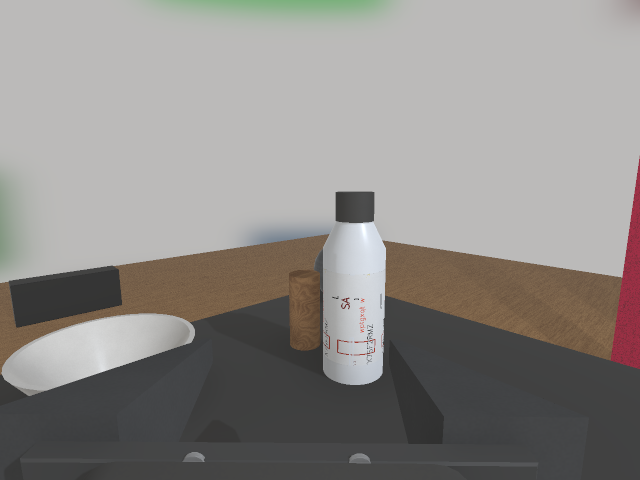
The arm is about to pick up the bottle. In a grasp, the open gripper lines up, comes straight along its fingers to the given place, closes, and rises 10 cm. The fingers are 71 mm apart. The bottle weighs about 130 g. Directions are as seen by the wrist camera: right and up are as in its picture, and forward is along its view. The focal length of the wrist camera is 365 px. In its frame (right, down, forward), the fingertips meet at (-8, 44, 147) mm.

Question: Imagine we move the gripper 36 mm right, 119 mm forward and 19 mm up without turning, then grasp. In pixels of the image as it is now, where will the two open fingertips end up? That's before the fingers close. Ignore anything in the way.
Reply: (310, 275) and (408, 275)

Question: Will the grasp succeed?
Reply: Yes

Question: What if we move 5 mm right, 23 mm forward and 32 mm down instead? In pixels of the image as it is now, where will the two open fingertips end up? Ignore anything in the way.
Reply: (237, 403) and (390, 404)

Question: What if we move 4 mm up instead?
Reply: (212, 340) and (389, 341)
